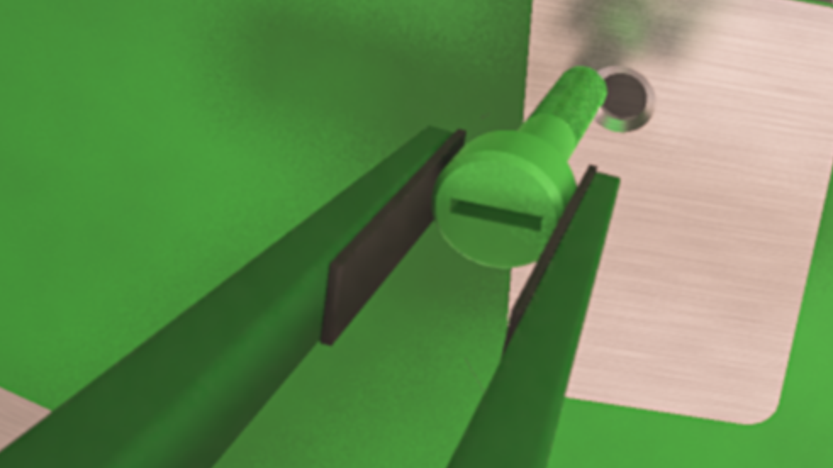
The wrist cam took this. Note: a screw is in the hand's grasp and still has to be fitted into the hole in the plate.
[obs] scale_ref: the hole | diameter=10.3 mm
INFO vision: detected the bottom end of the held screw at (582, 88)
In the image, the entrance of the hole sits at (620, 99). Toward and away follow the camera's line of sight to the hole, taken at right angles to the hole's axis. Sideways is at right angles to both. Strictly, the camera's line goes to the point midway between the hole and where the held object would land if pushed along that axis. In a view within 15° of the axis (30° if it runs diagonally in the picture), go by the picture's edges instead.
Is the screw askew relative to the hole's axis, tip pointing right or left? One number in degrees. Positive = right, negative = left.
0.0
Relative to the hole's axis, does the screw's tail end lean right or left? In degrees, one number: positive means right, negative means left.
0.0
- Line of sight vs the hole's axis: 23.9°
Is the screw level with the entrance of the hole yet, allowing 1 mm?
Yes
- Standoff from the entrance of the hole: 0.2 mm
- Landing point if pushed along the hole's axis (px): (582, 88)
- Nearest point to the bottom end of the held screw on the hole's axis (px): (620, 100)
